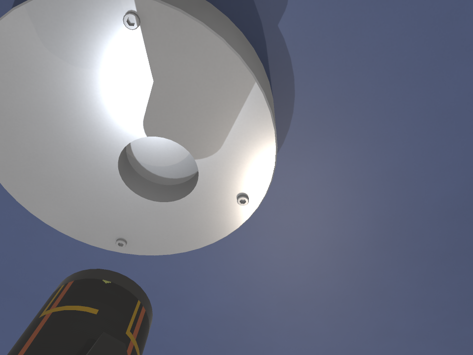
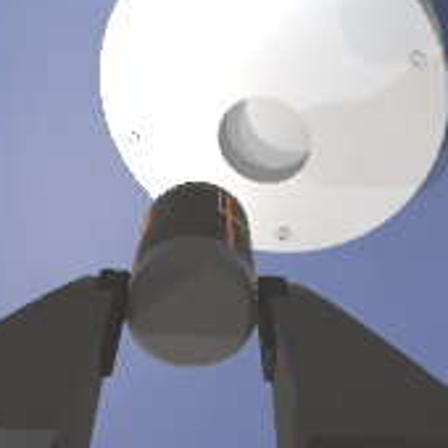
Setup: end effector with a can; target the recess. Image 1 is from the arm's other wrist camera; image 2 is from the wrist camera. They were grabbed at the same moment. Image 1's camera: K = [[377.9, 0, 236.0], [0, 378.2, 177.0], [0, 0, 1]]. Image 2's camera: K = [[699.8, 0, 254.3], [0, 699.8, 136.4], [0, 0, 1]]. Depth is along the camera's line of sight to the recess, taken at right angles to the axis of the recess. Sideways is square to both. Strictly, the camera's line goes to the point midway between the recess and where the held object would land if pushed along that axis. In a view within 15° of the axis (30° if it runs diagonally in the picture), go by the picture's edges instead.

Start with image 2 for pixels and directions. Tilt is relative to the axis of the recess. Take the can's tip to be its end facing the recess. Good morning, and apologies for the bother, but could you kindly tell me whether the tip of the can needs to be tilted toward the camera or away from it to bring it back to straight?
Toward
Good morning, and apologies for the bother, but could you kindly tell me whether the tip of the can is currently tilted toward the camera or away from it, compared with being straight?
Away
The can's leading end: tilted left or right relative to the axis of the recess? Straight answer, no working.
Left
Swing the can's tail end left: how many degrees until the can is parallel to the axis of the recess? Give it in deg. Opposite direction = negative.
11
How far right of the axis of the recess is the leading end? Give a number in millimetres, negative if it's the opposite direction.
-5.2
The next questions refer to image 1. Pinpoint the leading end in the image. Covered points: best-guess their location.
(104, 307)
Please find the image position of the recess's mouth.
(158, 171)
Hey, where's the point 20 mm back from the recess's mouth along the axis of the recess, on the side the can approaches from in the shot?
(146, 206)
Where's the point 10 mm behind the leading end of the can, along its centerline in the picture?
(91, 334)
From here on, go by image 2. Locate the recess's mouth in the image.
(263, 141)
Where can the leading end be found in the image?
(196, 227)
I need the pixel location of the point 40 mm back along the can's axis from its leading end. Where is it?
(191, 311)
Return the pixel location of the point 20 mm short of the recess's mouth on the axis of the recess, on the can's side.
(249, 168)
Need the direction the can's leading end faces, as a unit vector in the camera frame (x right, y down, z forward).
[-0.06, -0.28, 0.96]
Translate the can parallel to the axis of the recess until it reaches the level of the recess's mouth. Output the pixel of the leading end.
(246, 138)
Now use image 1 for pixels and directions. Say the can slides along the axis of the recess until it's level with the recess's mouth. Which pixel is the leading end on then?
(150, 180)
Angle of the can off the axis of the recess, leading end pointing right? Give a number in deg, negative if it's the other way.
5
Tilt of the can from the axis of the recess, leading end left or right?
Right
